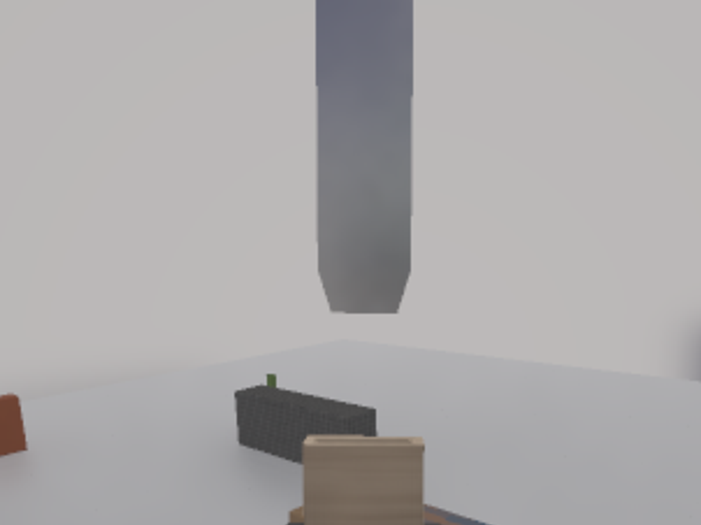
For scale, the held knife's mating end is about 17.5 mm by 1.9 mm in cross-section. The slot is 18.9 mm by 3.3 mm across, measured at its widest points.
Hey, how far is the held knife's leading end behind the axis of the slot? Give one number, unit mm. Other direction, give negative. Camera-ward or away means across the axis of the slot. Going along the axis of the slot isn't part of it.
0.0

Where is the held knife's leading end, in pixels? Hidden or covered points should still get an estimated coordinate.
(364, 313)

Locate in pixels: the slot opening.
(364, 440)

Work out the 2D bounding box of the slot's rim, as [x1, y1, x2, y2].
[314, 438, 412, 442]

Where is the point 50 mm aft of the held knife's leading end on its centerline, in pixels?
(364, 35)

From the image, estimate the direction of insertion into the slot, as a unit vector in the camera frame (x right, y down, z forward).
[-0.01, 0.99, 0.11]

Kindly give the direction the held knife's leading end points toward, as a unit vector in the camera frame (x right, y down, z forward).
[-0.01, 0.99, 0.11]

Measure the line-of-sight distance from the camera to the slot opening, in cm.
11.8 cm

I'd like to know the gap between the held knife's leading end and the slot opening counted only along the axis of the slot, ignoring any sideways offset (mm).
24.7 mm

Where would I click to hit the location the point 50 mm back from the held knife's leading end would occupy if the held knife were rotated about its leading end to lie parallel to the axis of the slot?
(364, 35)

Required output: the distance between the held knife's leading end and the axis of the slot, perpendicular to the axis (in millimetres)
0.0 mm
